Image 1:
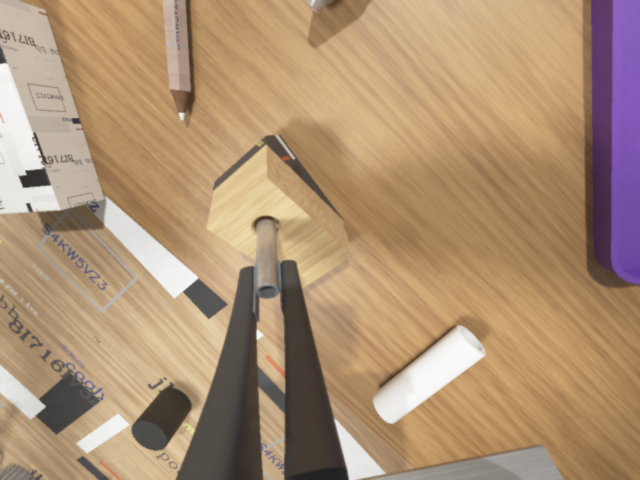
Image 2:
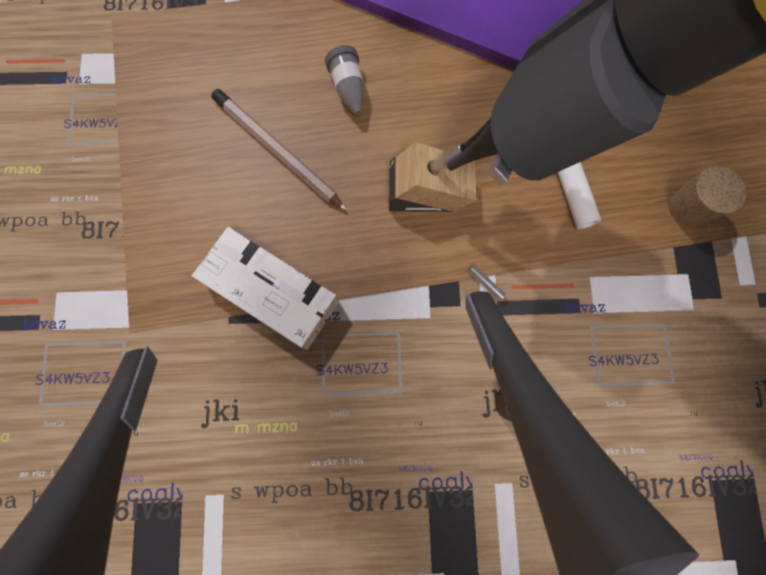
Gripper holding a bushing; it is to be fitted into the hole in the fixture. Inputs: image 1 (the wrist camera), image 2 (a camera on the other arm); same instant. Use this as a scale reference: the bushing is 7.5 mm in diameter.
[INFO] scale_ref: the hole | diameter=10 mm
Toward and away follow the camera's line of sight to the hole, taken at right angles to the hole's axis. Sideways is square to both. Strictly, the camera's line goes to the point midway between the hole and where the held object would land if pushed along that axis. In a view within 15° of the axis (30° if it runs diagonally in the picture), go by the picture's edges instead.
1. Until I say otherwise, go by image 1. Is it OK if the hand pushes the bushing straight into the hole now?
Yes. It's lined up and straight, so slide it straight in.
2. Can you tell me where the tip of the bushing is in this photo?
(266, 227)
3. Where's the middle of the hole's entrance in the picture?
(266, 227)
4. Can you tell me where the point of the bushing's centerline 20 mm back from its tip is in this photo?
(267, 265)
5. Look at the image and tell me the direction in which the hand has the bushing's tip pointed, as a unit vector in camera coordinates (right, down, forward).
[-0.13, -0.66, 0.74]
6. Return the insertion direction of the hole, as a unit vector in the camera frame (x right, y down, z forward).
[-0.14, -0.66, 0.74]
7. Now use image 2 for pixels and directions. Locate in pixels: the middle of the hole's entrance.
(434, 167)
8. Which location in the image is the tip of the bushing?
(434, 167)
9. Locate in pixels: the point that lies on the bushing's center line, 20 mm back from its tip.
(452, 155)
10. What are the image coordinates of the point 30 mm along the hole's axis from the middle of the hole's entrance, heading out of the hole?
(462, 149)
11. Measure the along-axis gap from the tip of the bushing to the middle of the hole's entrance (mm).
0.2
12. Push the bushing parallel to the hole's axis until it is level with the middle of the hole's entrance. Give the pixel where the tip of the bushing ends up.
(433, 167)
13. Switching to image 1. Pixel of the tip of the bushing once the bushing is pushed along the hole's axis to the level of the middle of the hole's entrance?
(266, 227)
